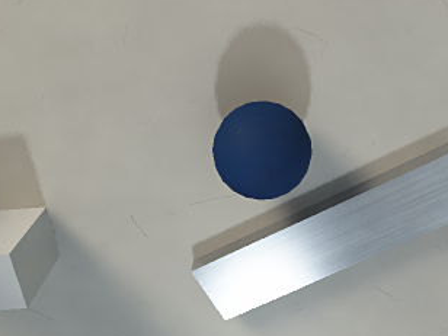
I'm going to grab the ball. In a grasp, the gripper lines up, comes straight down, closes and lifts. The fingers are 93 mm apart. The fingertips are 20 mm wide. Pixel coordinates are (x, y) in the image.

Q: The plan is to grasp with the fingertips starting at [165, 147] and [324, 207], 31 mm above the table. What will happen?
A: It's held firmly, and lifts cleanly.
